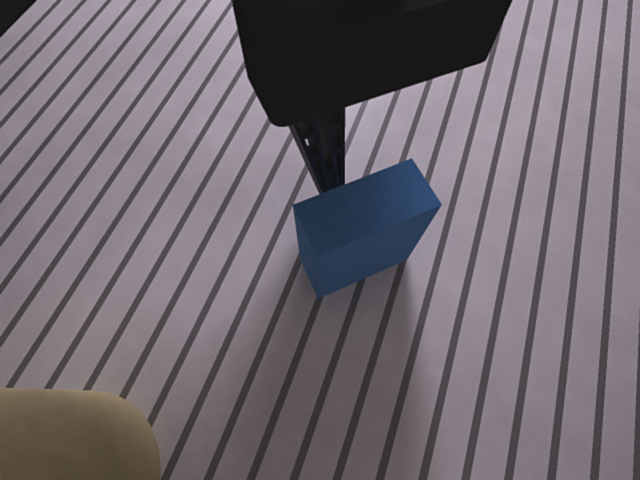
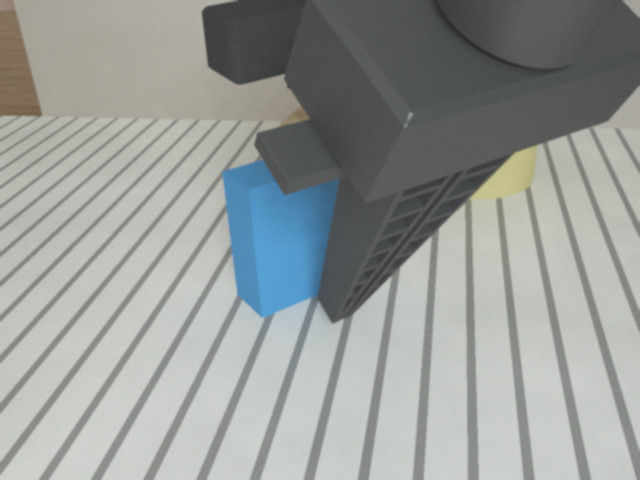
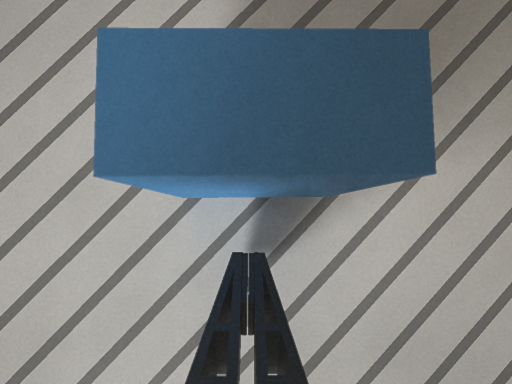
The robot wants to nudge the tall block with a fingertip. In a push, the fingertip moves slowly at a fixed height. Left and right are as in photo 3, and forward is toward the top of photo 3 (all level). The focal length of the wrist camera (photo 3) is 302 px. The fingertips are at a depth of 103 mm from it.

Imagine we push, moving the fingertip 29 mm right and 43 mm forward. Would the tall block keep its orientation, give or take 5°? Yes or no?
No

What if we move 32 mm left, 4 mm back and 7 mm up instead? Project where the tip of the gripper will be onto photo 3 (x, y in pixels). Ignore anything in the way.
[147, 286]
